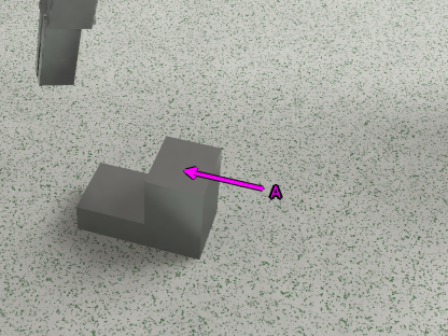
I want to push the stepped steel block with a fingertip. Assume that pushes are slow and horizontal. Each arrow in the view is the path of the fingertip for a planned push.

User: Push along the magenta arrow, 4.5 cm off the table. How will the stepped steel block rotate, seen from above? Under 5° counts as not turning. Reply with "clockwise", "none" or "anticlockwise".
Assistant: none
